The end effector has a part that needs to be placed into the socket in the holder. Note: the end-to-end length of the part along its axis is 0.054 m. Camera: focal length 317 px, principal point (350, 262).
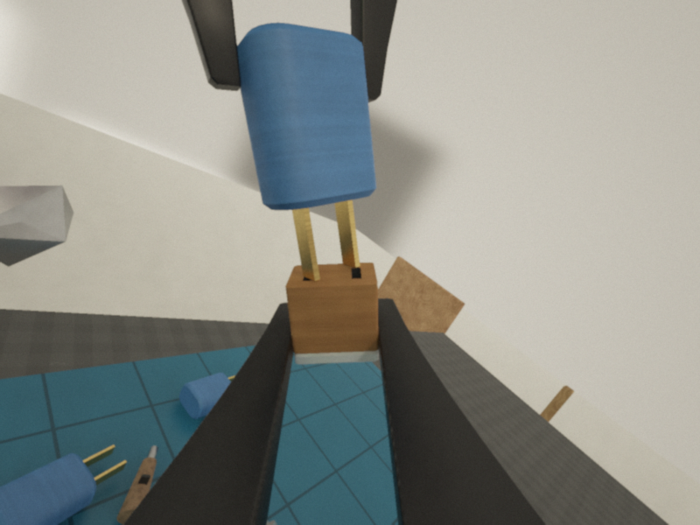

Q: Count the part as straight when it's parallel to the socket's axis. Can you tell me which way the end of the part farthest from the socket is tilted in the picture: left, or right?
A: Left
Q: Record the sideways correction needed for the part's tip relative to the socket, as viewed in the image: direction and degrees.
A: Left, 4.2°
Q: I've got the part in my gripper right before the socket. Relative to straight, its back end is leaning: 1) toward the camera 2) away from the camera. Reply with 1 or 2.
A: 2
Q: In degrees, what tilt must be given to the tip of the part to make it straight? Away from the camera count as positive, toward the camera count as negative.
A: +5.6°
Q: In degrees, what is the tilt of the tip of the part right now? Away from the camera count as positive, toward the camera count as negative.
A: -5.6°
